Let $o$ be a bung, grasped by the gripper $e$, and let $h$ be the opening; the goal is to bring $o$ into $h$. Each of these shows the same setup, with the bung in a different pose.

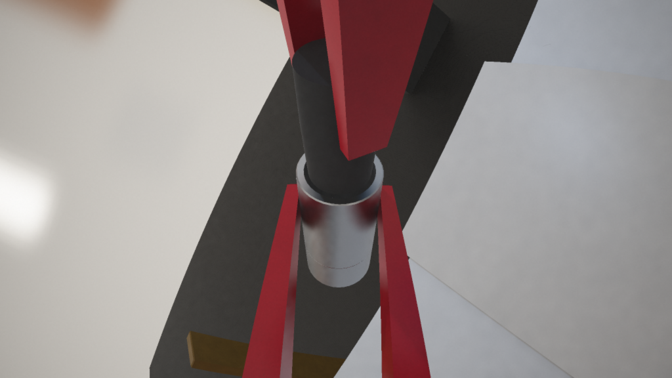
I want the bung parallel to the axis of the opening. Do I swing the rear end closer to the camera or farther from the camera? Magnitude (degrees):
0°
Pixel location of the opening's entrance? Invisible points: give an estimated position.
(339,169)
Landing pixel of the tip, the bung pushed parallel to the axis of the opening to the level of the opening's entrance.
(339,169)
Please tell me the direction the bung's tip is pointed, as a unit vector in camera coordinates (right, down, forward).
[0.00, 0.62, 0.78]

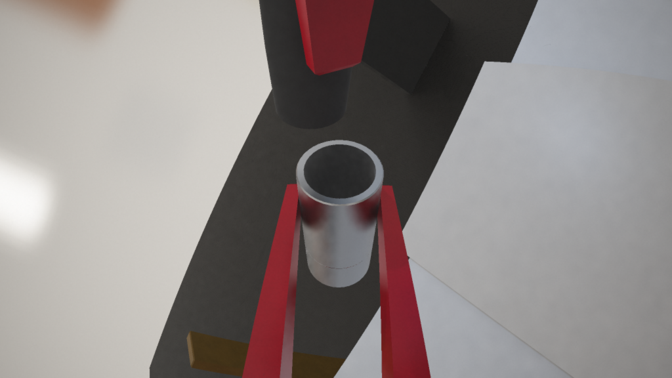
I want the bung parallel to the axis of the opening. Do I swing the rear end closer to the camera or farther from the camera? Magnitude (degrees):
1° farther
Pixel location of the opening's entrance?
(339,169)
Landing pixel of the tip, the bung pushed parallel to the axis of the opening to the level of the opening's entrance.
(314,159)
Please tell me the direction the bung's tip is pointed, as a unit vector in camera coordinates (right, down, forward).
[-0.03, 0.61, 0.79]

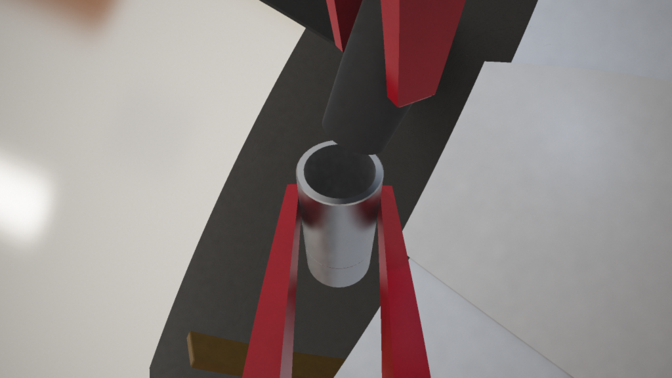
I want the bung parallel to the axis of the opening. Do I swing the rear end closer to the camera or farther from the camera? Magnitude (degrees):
9° closer
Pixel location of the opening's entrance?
(339,169)
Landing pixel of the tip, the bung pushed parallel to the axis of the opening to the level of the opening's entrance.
(353,164)
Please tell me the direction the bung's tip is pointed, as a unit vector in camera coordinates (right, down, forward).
[-0.33, 0.69, 0.64]

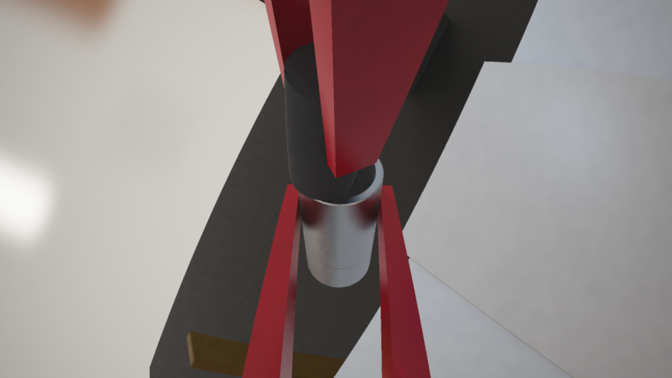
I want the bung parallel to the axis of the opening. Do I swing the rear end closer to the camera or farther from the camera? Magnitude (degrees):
6° farther
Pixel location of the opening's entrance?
(339,169)
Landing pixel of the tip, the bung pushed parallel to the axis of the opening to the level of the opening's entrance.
(322,176)
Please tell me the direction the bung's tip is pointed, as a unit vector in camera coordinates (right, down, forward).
[-0.11, 0.54, 0.83]

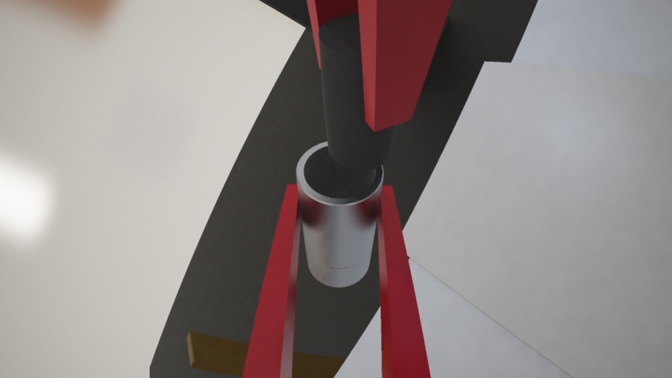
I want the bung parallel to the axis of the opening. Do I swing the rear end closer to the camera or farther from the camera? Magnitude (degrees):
0°
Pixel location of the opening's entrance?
(339,169)
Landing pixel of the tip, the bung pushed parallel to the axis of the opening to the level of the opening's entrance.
(359,156)
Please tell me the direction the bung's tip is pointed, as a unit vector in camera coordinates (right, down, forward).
[0.00, 0.62, 0.78]

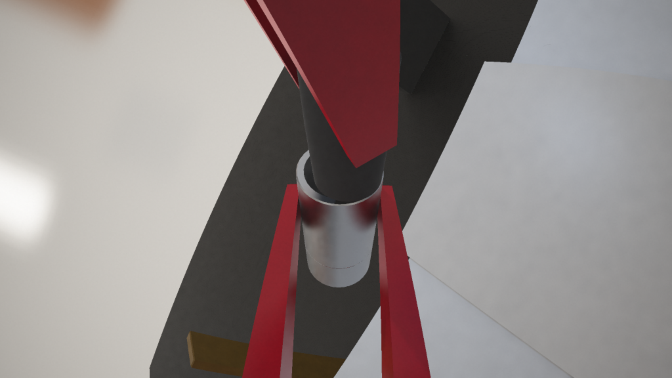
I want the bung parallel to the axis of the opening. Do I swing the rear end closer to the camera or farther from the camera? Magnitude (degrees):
2° closer
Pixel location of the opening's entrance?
(339,169)
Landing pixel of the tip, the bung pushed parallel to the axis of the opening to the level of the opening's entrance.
(347,185)
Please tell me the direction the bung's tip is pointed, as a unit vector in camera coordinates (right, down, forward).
[0.02, 0.65, 0.76]

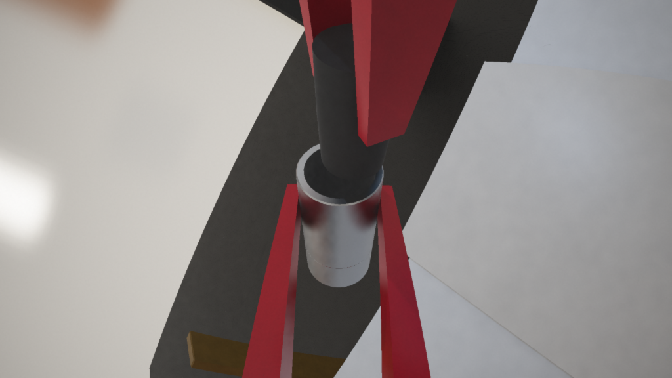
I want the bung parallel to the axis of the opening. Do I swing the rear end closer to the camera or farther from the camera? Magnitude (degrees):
2° farther
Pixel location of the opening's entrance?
(339,169)
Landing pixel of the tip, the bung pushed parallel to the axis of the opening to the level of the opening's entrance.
(352,161)
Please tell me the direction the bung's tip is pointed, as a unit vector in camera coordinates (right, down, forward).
[-0.02, 0.59, 0.80]

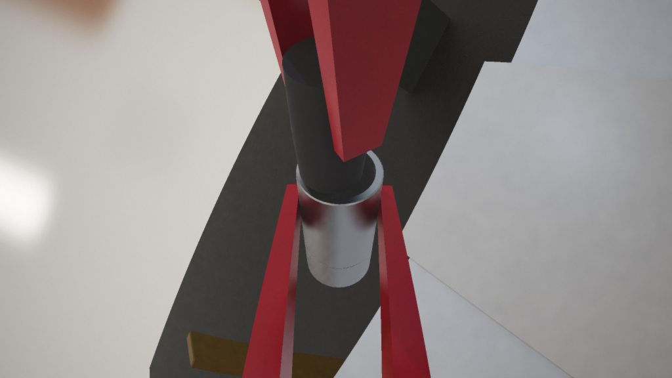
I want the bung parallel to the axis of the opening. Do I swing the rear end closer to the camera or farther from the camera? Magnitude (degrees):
2° farther
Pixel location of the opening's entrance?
(339,169)
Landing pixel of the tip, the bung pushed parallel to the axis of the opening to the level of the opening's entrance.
(331,169)
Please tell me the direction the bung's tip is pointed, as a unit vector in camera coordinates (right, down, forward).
[-0.02, 0.60, 0.80]
